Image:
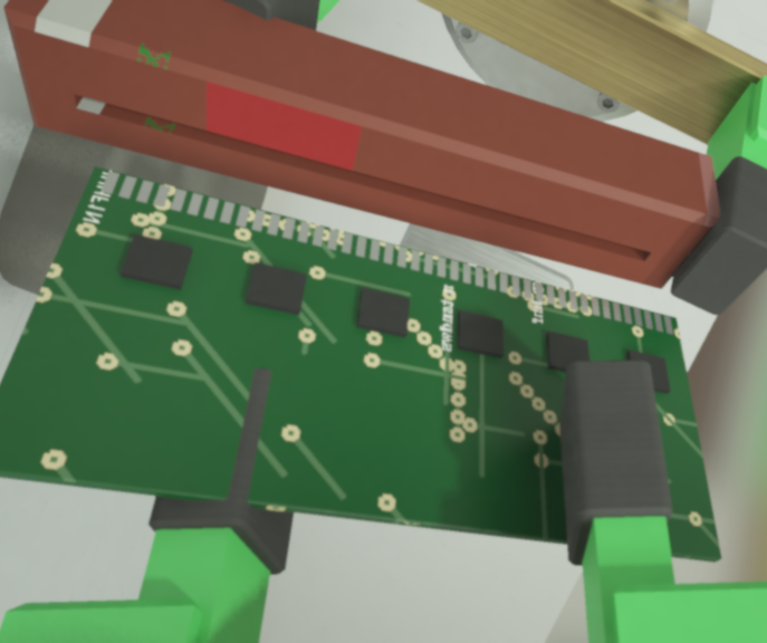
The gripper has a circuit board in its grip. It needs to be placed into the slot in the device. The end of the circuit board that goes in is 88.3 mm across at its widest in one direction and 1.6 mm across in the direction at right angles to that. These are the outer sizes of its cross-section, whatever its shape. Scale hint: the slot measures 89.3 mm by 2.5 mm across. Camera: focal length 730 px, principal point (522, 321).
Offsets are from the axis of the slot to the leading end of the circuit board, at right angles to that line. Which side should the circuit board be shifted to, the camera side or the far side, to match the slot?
The camera side, 0.8 mm.
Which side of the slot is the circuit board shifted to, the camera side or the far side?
The far side, 0.8 mm.
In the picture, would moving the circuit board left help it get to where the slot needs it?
Yes
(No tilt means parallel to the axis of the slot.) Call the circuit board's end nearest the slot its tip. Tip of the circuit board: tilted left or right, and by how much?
Left by 4.2°
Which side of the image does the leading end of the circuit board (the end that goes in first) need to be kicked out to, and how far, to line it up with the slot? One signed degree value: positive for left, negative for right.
-4.2°
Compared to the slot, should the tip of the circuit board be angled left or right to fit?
Right.
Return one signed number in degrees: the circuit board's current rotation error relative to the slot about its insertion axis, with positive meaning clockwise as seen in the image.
5.3
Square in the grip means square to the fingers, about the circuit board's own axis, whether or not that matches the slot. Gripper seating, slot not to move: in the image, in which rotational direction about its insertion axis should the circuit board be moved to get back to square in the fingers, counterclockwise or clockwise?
Counterclockwise
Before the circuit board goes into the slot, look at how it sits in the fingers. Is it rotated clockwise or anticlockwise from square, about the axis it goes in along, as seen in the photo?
It's rotated clockwise from square.
